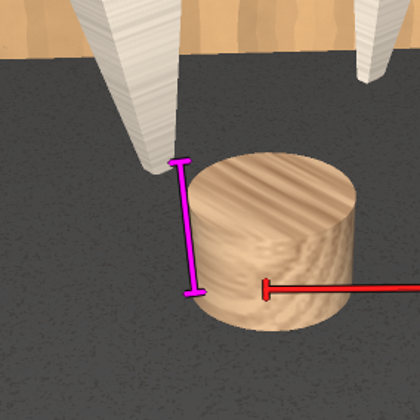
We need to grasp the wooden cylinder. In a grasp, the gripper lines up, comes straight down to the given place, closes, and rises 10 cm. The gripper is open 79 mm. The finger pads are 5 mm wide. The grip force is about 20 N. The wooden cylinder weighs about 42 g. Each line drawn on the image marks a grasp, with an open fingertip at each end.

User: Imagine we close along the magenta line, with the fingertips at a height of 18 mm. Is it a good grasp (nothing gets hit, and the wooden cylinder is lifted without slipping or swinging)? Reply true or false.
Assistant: false
